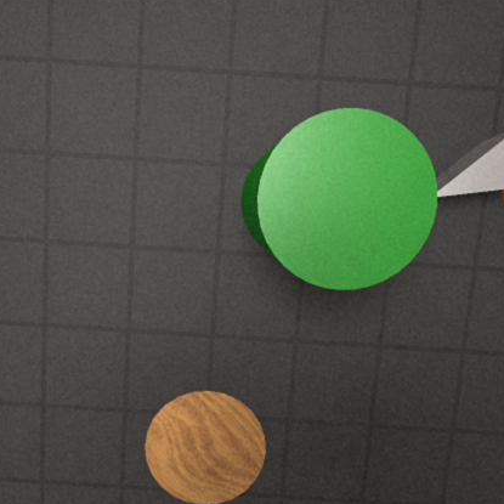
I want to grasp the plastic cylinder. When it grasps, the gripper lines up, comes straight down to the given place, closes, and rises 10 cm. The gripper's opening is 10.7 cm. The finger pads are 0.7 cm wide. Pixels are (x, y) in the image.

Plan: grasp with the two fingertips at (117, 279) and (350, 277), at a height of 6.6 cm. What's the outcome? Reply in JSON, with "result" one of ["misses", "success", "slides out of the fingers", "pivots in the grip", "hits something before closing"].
{"result": "hits something before closing"}
